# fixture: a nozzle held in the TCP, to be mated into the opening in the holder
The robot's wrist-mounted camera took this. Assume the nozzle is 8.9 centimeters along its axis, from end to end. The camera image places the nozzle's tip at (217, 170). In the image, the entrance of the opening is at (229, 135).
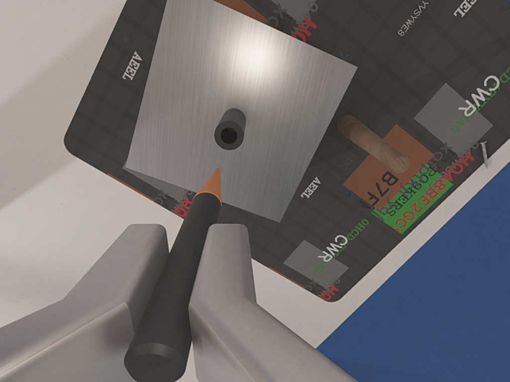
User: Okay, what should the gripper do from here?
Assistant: It's lined up and straight, so guide it straight in.
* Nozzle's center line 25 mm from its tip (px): (209, 195)
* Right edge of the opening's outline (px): (237, 135)
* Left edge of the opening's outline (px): (220, 135)
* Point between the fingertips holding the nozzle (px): (190, 262)
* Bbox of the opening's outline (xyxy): [220, 127, 237, 144]
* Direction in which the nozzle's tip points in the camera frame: [0.00, -0.40, 0.91]
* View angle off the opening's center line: 14 degrees
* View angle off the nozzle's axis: 21 degrees
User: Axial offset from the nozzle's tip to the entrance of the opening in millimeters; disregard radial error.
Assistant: Can't tell exactly from nearly end-on: roughly 54 to 73 mm. A side view would settle it.
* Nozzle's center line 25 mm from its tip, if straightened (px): (209, 195)
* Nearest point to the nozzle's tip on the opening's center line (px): (217, 169)
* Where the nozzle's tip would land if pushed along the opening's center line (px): (229, 136)
